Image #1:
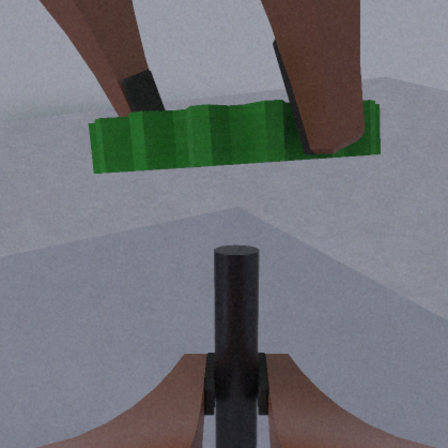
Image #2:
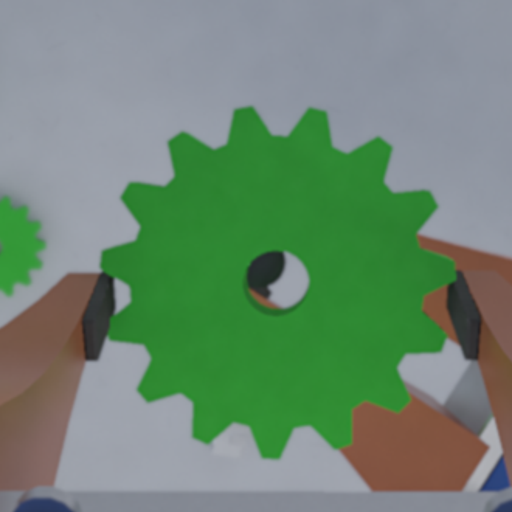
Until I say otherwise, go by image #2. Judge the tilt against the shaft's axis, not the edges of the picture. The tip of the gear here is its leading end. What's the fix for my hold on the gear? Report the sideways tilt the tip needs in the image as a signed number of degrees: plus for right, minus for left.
-7°
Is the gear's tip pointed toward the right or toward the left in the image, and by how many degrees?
Toward the right, 7°
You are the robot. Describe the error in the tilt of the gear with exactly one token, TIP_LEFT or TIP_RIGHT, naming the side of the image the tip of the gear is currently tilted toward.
TIP_RIGHT
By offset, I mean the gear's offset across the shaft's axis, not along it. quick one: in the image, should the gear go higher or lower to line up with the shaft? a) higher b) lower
a
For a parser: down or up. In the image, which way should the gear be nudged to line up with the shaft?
up
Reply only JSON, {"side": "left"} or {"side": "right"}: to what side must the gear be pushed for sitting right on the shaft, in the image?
{"side": "left"}
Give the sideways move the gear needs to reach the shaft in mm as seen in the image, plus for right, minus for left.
-1 mm
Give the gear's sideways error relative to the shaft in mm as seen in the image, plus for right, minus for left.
+1 mm
